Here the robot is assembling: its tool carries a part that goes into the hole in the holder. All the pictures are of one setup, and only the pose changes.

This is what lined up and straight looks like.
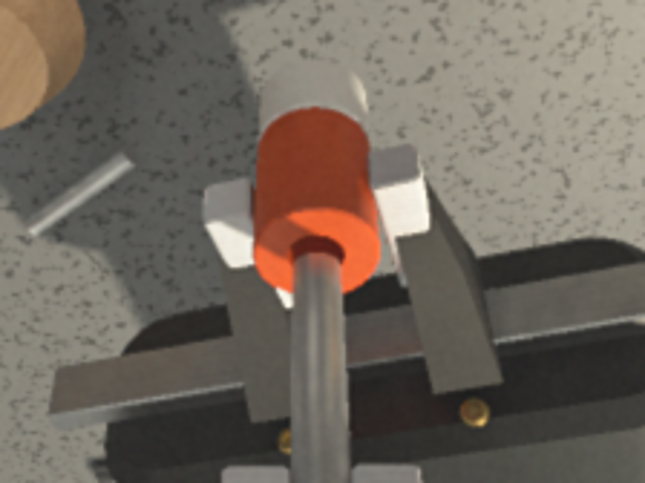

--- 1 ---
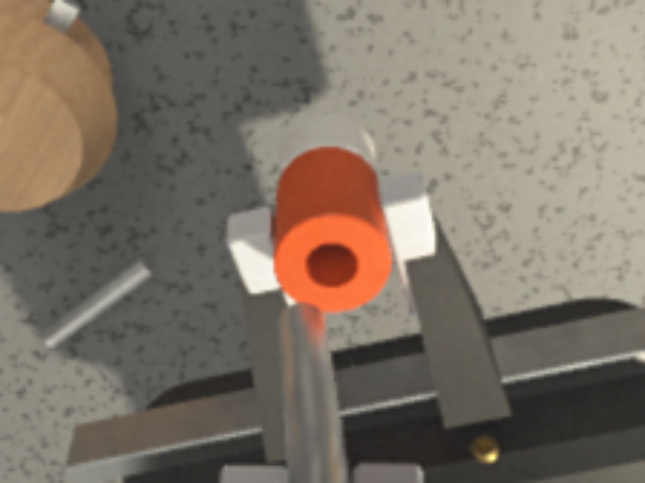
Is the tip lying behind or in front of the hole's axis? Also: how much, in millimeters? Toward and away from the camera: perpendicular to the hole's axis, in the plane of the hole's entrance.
3 mm behind
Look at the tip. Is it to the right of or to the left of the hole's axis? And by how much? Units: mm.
5 mm left
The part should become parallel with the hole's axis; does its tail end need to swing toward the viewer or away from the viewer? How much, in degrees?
4° away
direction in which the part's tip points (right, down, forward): [-0.05, -0.41, 0.91]

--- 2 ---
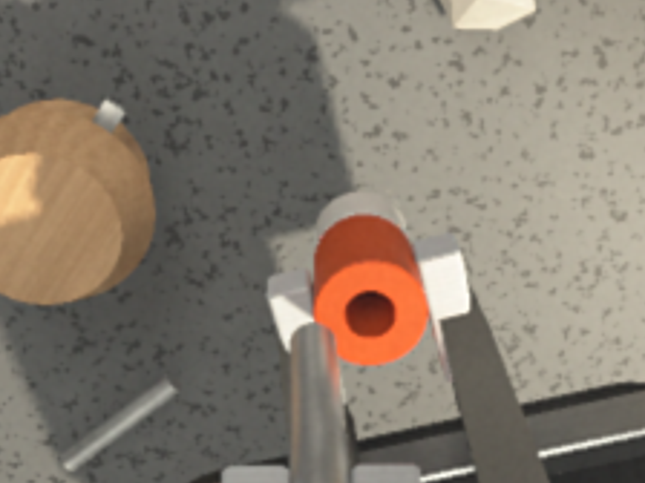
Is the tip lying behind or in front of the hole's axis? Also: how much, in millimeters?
1 mm in front
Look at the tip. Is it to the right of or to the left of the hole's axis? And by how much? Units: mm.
9 mm left
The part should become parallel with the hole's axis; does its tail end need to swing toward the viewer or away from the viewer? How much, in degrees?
1° toward
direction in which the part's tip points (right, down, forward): [-0.01, -0.31, 0.95]

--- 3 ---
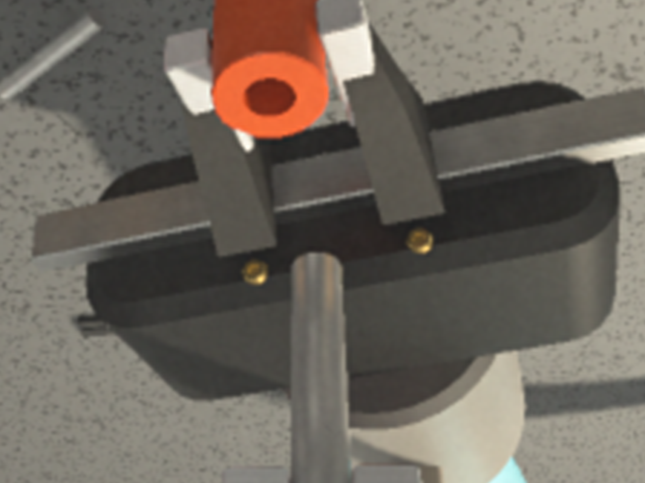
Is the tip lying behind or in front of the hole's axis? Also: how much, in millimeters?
6 mm behind
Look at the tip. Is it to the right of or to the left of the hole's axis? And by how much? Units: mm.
6 mm right
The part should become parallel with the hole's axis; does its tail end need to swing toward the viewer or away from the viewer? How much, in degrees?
8° away
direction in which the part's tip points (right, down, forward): [0.00, -0.66, 0.75]

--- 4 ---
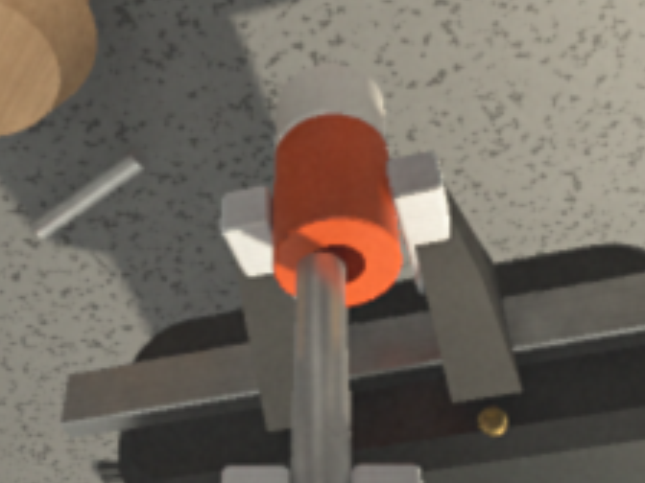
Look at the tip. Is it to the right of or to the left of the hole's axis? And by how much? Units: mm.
2 mm left
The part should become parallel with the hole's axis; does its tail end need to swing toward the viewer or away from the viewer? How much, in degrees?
0°
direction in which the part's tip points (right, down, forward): [0.02, -0.66, 0.75]

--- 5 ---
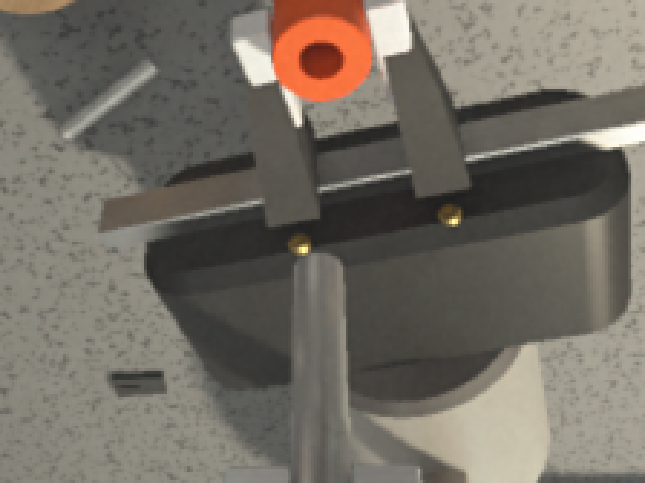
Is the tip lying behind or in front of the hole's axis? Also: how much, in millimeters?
1 mm behind
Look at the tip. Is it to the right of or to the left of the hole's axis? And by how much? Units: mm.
1 mm left
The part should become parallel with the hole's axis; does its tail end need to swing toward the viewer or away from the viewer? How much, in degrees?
0°
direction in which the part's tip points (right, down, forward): [0.01, -0.66, 0.75]

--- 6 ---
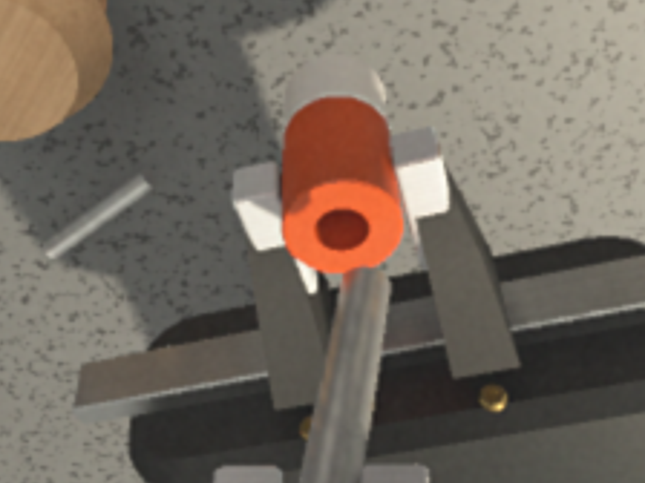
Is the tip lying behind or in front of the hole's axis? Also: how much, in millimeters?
2 mm behind
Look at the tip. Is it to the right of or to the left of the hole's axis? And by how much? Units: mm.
3 mm right
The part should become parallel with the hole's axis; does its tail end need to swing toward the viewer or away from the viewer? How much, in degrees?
1° away
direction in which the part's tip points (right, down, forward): [0.18, -0.59, 0.78]

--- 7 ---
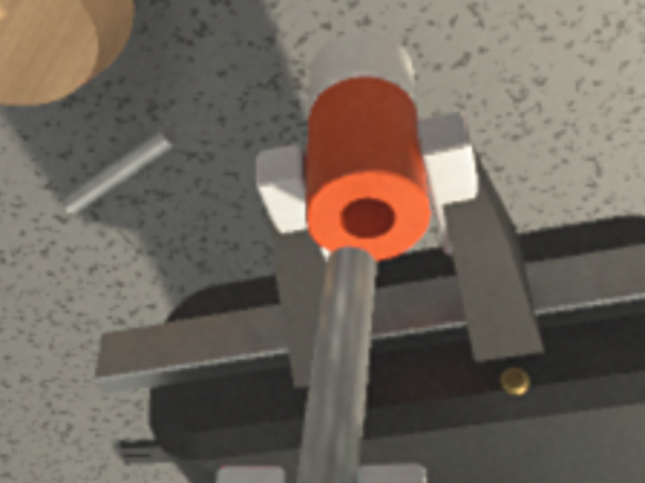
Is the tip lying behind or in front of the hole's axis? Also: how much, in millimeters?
0 mm
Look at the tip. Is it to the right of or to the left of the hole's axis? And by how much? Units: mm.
3 mm left
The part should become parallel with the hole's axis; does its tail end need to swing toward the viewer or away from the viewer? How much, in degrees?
2° toward
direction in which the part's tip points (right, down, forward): [0.12, -0.69, 0.71]
